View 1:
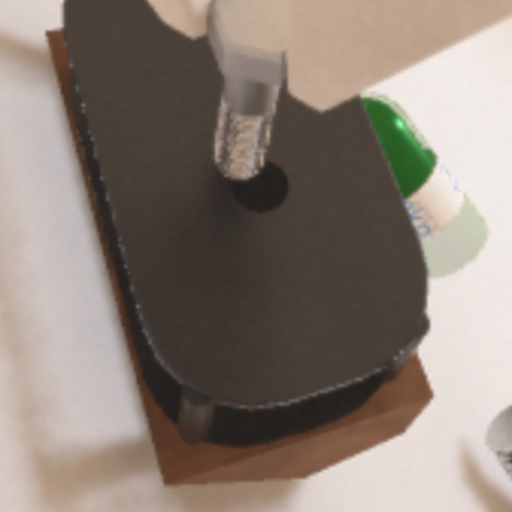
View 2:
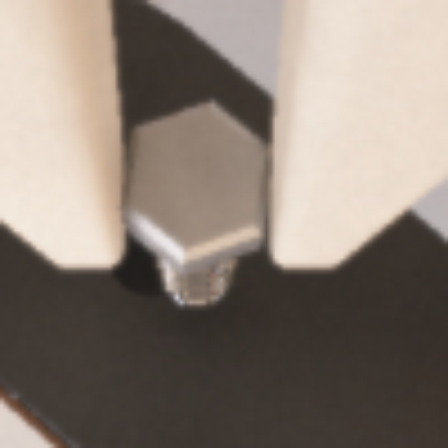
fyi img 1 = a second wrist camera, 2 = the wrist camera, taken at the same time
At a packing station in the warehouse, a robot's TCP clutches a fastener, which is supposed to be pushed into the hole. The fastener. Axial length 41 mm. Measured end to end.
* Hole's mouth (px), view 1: (260, 185)
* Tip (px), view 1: (238, 157)
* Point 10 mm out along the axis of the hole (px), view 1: (266, 156)
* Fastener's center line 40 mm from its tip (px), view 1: (263, 15)
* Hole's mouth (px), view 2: (150, 256)
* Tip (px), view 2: (196, 270)
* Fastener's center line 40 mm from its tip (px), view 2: (196, 181)
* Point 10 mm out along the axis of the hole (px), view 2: (148, 237)
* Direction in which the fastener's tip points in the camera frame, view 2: [0.00, 0.24, 0.97]
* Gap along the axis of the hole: 1.1 mm
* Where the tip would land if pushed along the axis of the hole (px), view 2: (196, 272)
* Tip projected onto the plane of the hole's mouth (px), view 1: (238, 160)
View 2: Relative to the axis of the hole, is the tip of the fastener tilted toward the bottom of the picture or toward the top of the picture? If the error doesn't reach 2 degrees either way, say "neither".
neither
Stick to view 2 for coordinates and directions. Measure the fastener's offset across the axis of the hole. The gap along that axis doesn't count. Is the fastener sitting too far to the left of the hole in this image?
No
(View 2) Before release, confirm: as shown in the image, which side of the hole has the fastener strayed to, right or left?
Right
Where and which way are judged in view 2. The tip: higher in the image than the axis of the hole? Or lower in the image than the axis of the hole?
Lower
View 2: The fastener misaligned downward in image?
Yes
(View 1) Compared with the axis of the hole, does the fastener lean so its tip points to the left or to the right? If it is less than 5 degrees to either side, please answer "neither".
neither
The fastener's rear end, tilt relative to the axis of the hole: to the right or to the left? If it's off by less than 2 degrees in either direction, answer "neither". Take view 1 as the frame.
neither
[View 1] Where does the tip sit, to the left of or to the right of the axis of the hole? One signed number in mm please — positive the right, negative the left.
-4.1
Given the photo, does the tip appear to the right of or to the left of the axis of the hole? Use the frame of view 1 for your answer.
Left
